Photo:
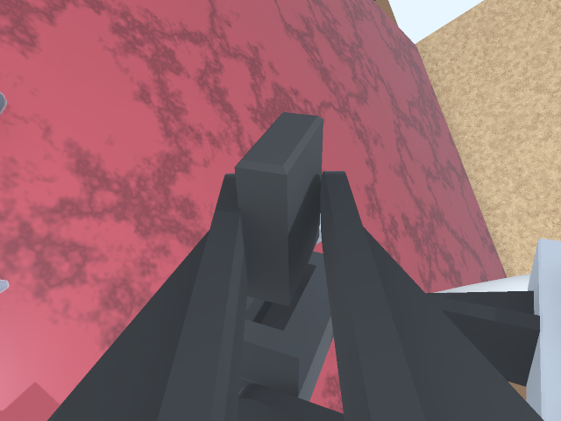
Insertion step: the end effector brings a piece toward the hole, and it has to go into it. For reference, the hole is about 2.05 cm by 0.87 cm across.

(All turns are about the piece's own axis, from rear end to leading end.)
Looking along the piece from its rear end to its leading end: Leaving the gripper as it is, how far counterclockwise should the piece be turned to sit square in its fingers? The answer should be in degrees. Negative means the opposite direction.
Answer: +19
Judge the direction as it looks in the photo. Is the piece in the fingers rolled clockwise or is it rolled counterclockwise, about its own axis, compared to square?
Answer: Clockwise
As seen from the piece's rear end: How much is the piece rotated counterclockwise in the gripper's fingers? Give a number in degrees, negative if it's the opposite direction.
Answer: -19
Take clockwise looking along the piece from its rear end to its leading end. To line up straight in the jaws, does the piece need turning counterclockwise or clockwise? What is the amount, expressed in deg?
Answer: Counterclockwise, 19°
